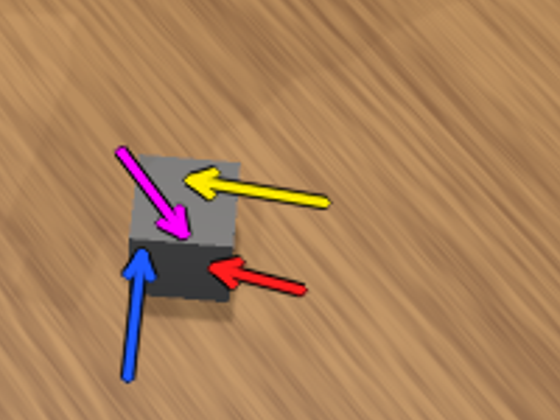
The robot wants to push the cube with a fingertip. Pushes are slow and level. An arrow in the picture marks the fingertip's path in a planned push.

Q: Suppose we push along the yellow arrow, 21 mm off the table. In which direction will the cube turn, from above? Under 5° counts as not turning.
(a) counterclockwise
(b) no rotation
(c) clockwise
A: a
